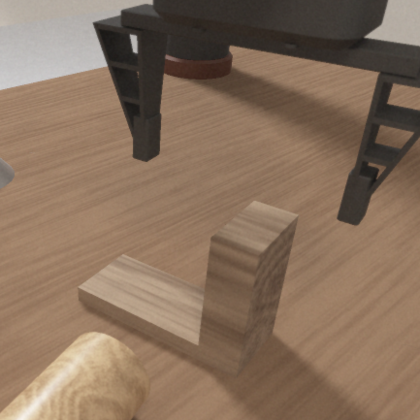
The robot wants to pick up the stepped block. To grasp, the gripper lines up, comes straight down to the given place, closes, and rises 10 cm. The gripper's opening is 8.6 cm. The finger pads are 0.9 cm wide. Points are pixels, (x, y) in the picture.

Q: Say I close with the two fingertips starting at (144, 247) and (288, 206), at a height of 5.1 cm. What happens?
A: The fingers miss it, and close on air.
